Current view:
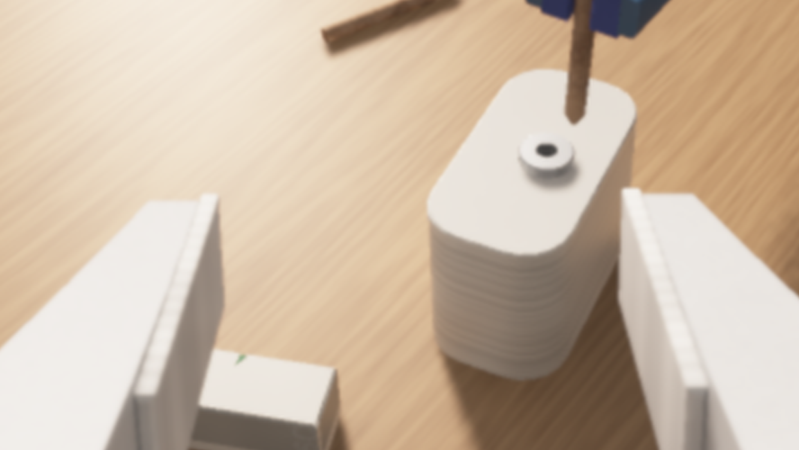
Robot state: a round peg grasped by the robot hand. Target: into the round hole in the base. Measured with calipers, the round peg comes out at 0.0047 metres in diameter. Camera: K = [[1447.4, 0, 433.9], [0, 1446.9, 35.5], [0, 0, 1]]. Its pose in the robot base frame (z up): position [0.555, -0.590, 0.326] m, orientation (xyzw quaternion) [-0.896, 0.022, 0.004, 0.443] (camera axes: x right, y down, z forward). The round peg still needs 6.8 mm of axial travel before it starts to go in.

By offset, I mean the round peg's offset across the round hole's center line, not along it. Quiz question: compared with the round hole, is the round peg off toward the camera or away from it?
Away from it

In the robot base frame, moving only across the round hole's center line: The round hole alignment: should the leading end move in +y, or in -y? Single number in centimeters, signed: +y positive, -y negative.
-0.07

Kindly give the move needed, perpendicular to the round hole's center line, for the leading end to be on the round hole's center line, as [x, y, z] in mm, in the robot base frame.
[-5.7, -0.7, 0.0]

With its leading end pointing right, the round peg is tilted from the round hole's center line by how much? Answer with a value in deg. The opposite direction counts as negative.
-3

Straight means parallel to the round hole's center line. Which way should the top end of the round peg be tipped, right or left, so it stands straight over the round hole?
It should be tipped left.

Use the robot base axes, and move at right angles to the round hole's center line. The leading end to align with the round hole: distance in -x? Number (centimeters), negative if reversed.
0.57

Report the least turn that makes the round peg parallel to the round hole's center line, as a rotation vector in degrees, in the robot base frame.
[-2, -3, 0]

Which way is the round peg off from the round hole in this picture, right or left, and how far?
Right, 5.5 mm

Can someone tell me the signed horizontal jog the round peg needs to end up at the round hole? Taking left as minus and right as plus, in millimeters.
-5.5 mm

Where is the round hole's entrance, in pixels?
(546, 150)

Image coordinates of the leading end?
(573, 122)

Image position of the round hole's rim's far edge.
(546, 142)

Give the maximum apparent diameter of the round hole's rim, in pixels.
23 px

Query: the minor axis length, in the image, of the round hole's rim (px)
16 px

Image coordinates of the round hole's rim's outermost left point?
(534, 149)

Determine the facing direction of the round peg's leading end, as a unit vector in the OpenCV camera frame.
[-0.02, 0.78, 0.63]

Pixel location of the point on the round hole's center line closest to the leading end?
(547, 126)

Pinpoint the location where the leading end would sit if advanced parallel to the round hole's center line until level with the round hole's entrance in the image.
(572, 146)

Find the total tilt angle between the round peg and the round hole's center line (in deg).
3°
